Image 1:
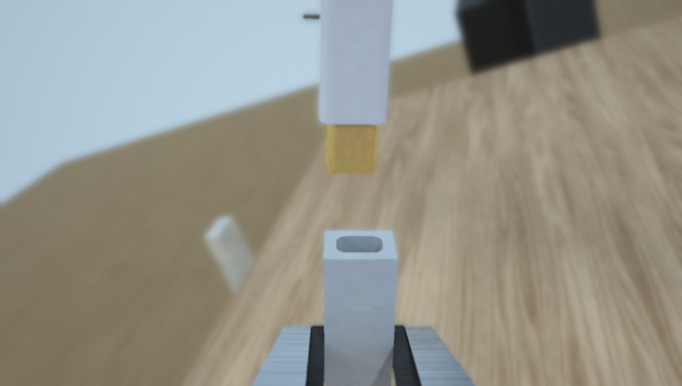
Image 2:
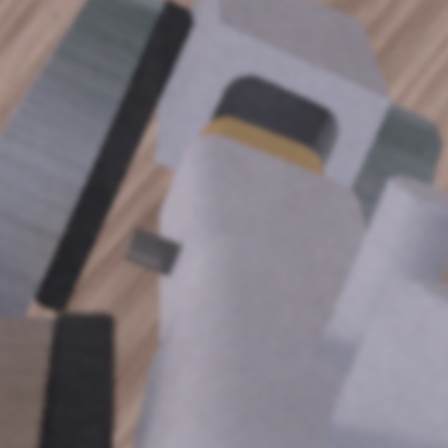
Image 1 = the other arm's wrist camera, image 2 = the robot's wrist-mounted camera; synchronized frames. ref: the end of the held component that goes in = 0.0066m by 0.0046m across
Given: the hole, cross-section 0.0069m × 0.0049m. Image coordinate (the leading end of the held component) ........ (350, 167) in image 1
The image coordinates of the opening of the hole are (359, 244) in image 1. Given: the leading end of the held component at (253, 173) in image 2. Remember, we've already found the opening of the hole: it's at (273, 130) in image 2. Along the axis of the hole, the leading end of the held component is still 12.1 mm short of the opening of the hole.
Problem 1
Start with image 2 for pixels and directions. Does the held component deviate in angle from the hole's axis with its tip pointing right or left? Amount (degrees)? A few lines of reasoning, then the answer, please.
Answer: Tip at (253, 173)
30 mm back along its center line: (284, 380)
If it were straight, that would be at (272, 363)
The difference has a component of 12.1 px right
At about 26.29 px/mm, that's 12.1 / 26.29 = 0.5 mm
Its back end leans asin(0.5 / 30) = 1° that way, so its tip points left
So: Left, 1 deg
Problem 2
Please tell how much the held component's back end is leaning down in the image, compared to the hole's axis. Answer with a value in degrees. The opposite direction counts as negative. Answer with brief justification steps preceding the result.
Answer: Tip at (253, 173)
30 mm back along its center line: (284, 380)
If it were straight, that would be at (272, 363)
The difference has a component of 17.1 px down in the image
At about 25.84 px/mm, that's 17.1 / 25.84 = 0.7 mm
Its back end leans asin(0.7 / 30) = 1° that way, so its tip points up in the image
So: 1
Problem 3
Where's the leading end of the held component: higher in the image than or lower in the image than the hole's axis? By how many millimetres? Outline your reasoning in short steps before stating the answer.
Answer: Tip at (253, 173), hole at (273, 130)
Gap along the axis ≈ 12.1 mm
Pushed straight in, it lands at (248, 120)
Its miss has a component of 10.7 px up in the image
Scale that way ≈ 17.94 px/mm
Offset = 10.7 / 17.94 = 0.6 mm
So: Higher, 0.6 mm
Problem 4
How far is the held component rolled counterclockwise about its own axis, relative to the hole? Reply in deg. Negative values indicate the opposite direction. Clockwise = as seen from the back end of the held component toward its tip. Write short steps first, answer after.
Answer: Across its tip, its midline runs from (193, 149) to (314, 197)
Matched to the hole, that would run from (194, 146) to (313, 199)
So it's rolled about 2° counterclockwise
So: 2
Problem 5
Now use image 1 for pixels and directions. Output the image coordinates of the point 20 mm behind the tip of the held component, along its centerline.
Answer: (355, 18)
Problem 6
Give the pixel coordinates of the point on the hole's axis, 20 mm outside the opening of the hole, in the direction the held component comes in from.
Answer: (362, 112)
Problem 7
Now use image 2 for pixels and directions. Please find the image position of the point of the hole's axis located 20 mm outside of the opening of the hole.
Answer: (287, 226)
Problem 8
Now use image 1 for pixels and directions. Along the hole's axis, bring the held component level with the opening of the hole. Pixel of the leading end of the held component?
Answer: (349, 244)
